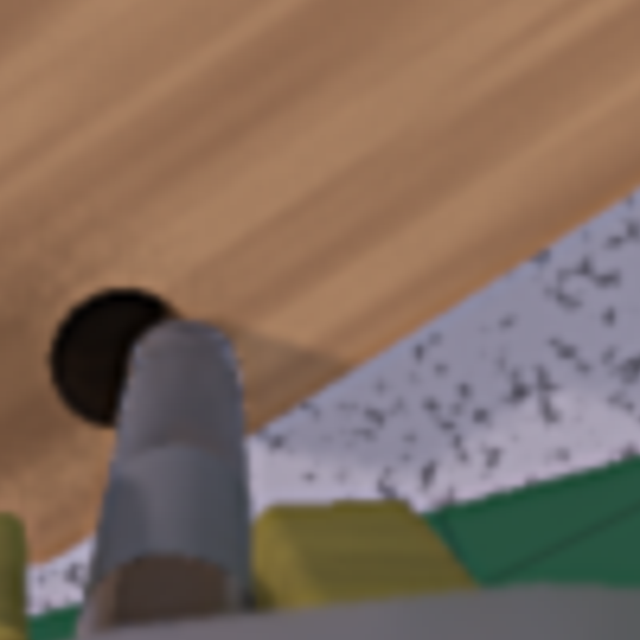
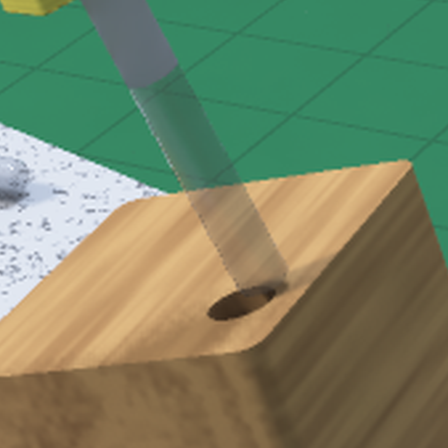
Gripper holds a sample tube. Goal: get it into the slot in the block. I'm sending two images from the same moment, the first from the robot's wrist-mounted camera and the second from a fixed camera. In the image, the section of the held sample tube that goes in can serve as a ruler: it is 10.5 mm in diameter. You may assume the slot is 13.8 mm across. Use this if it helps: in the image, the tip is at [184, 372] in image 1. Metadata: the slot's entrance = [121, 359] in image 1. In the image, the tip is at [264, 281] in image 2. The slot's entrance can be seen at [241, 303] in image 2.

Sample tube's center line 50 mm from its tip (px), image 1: [175, 528]
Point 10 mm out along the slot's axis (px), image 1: [133, 381]
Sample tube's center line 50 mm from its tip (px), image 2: [147, 63]
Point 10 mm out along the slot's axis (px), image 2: [224, 256]
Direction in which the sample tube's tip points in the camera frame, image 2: [0.45, 0.84, 0.29]
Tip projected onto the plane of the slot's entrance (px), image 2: [267, 290]
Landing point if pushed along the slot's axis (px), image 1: [181, 368]
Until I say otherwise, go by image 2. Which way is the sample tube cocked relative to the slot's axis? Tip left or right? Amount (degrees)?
Right, 8 deg
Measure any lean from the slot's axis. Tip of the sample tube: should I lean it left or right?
Left.
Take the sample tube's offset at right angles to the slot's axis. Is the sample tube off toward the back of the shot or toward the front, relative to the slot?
Toward the back
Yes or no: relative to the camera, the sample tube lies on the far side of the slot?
Yes
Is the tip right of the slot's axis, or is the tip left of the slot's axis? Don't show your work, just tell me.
Right
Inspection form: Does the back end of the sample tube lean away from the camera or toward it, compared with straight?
The back end leans 4° toward the camera.
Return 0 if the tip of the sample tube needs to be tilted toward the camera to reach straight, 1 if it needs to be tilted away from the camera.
0
